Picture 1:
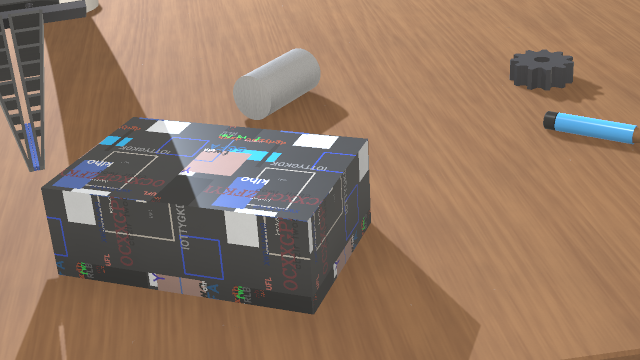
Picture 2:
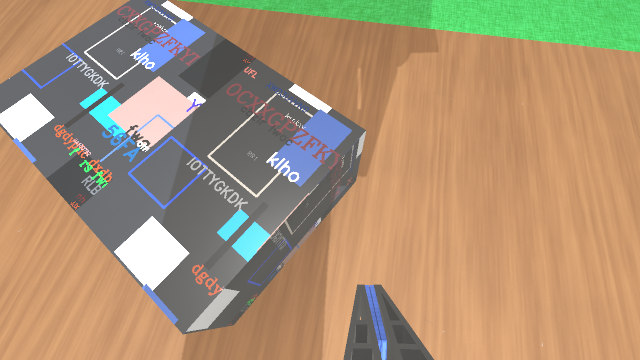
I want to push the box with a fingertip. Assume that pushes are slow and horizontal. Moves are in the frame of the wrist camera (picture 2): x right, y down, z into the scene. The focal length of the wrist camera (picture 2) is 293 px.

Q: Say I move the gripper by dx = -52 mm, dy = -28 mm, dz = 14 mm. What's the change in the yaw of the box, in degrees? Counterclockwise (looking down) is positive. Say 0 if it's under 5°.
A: 0
